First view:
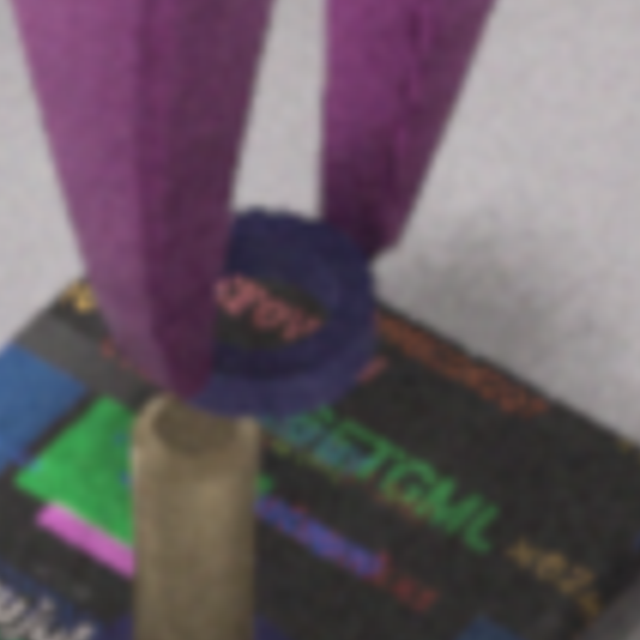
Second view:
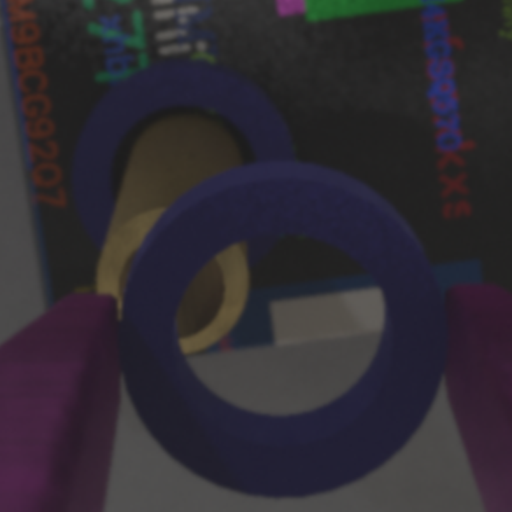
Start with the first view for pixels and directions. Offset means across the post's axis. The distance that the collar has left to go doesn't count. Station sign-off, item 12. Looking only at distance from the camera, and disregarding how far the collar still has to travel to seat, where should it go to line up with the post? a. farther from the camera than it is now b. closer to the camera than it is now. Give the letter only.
b
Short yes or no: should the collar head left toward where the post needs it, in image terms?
Yes
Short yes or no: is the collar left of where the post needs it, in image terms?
No
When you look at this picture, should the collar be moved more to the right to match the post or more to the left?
left
